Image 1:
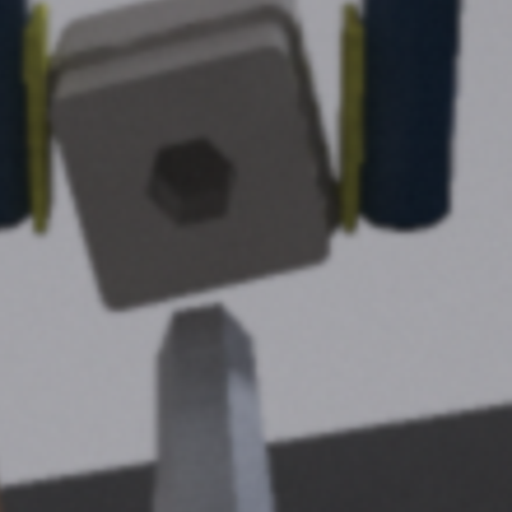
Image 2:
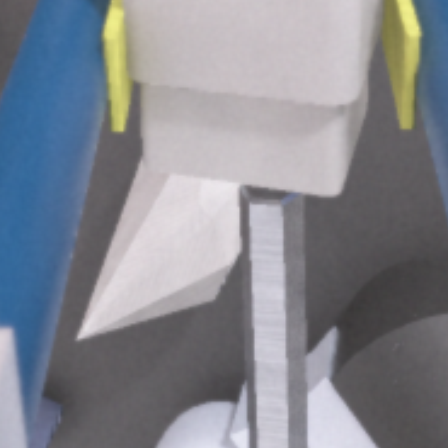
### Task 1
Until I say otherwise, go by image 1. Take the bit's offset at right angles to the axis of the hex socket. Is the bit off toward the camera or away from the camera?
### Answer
away from the camera
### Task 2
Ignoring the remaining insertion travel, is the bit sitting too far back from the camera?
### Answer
Yes.
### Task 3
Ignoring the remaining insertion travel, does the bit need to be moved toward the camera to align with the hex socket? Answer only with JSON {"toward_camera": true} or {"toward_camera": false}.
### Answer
{"toward_camera": true}
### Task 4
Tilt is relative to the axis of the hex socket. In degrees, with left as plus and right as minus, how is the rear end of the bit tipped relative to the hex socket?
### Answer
-1.6°
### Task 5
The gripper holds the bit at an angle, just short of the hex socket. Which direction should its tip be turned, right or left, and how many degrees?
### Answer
Right, 1.6 degrees
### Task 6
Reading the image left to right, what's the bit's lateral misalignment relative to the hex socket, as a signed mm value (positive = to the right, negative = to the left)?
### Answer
+2 mm
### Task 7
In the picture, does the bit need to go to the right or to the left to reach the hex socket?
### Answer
It needs to go to the left.
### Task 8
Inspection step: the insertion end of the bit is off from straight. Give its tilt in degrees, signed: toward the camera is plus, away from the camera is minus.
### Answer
-1.5°
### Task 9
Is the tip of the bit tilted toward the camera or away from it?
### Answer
away
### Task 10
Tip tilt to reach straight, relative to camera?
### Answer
1.5° toward the camera.
